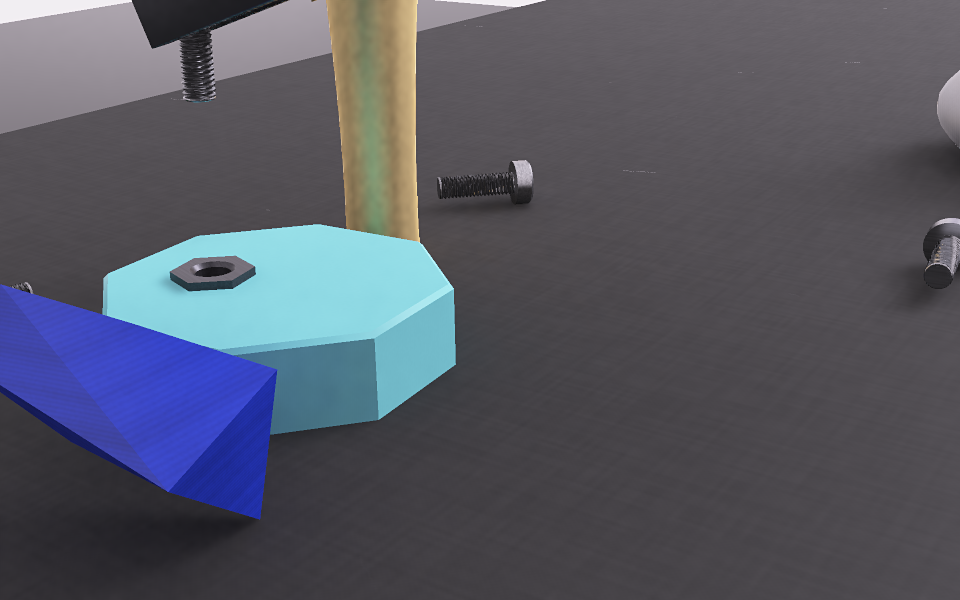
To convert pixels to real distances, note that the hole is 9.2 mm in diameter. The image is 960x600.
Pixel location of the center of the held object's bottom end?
(199, 98)
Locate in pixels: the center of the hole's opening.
(212, 268)
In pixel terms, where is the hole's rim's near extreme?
(213, 275)
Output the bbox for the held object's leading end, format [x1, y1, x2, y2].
[183, 94, 216, 102]
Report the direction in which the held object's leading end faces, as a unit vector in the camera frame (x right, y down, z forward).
[-0.01, 0.92, 0.40]
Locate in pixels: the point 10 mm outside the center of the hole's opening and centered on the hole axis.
(208, 231)
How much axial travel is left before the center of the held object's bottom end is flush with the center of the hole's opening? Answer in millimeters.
43.2 mm
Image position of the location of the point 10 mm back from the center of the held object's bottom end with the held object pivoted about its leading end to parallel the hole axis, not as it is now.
(195, 56)
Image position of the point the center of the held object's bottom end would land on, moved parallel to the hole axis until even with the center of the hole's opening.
(216, 268)
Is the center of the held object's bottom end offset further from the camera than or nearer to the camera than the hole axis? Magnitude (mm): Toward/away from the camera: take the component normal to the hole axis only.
further, 0.1 mm
